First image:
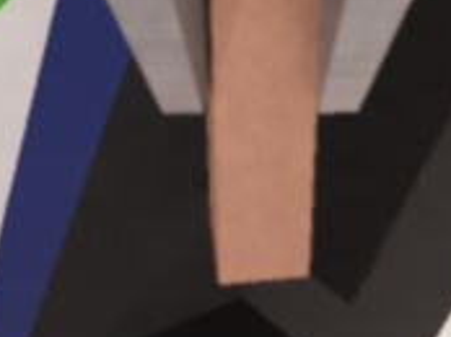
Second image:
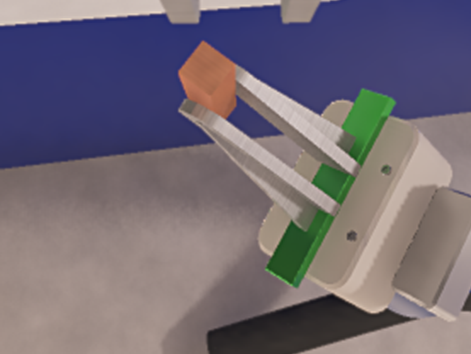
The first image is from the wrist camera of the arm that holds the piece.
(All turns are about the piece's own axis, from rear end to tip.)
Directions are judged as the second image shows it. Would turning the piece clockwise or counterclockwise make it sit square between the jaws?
counterclockwise
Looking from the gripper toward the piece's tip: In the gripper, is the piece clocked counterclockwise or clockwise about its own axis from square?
counterclockwise
